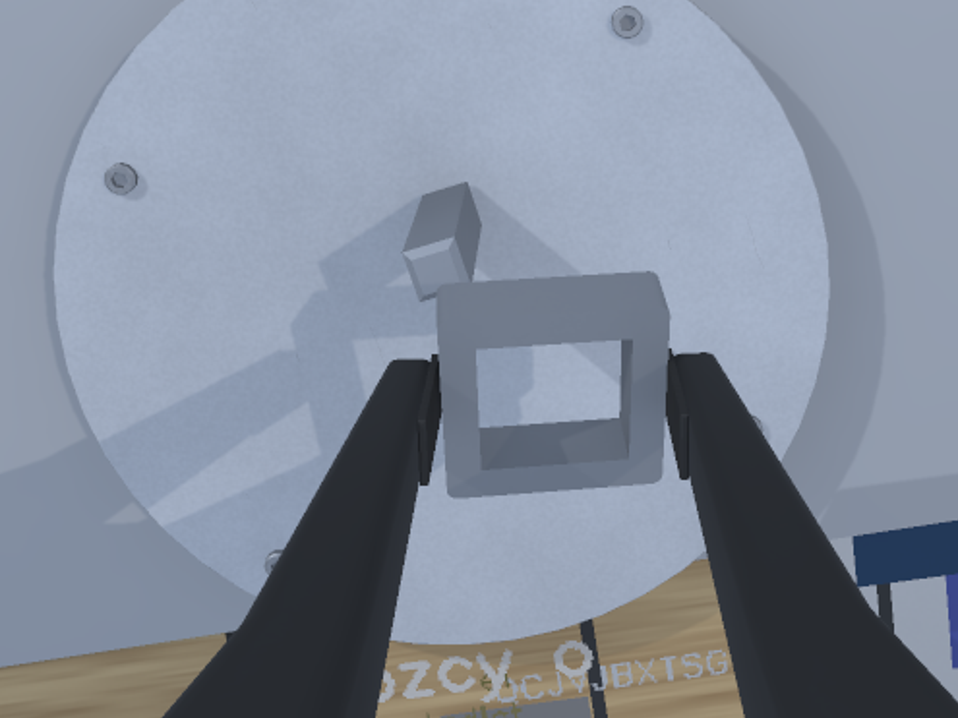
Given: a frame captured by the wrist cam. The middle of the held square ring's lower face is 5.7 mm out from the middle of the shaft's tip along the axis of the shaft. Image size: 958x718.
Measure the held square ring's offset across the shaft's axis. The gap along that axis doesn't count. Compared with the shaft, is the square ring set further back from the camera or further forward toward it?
Further back
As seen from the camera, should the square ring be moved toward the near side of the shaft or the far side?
near
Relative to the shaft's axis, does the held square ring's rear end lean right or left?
right
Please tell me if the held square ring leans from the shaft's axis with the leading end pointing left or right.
left
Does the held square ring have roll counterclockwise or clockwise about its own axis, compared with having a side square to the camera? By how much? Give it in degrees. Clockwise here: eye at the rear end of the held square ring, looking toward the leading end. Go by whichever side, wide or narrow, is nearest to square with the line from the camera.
clockwise, 6.8°
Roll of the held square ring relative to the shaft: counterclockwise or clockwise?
clockwise
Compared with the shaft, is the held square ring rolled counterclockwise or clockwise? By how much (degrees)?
clockwise, 16.2°
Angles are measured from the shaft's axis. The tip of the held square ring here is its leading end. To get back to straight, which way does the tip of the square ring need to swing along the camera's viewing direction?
Away from the camera
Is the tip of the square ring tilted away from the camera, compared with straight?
No
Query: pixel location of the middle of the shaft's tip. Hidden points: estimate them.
(436, 272)
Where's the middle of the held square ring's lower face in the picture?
(548, 365)
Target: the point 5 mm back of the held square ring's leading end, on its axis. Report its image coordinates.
(552, 391)
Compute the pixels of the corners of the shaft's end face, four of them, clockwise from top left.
(411, 260), (448, 249), (460, 284), (423, 295)
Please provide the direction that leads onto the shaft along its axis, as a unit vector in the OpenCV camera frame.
[-0.02, -0.24, 0.97]
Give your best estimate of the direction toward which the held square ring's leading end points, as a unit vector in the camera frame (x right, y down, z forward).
[-0.11, -0.47, 0.88]
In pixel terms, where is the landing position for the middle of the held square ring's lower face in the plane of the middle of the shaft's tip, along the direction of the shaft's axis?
(548, 348)
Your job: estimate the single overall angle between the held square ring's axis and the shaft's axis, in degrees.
15.3°
